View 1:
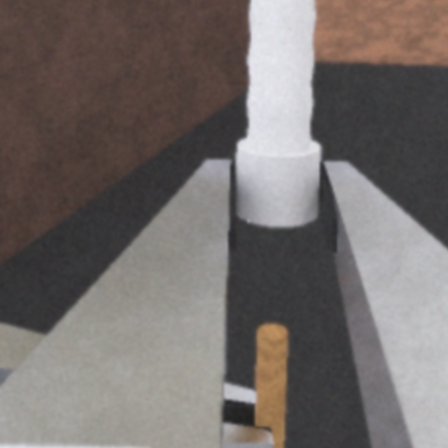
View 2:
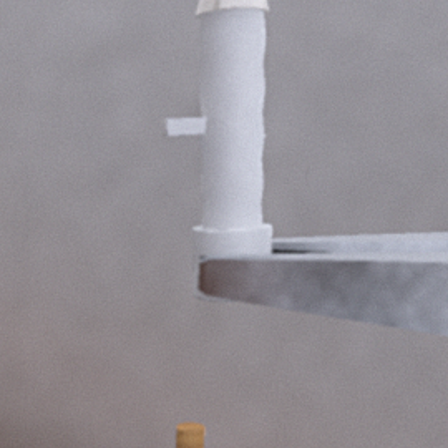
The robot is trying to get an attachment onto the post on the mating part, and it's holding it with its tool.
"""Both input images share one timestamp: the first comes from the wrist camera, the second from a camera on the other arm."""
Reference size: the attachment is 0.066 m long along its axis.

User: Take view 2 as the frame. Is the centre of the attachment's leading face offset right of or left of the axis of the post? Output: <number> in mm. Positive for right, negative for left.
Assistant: +7.0

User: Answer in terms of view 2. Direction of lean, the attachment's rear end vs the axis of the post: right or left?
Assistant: Left
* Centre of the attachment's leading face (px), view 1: [276, 213]
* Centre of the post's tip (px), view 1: [272, 331]
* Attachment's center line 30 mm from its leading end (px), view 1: [281, 52]
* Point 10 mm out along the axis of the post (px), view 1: [273, 286]
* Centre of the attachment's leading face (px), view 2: [231, 294]
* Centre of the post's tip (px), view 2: [190, 427]
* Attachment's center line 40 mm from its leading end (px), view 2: [231, 68]
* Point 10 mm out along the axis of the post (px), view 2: [192, 382]
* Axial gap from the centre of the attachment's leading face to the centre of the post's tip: 28.4 mm
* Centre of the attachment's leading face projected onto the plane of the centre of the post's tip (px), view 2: [223, 428]
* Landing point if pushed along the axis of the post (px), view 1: [272, 351]
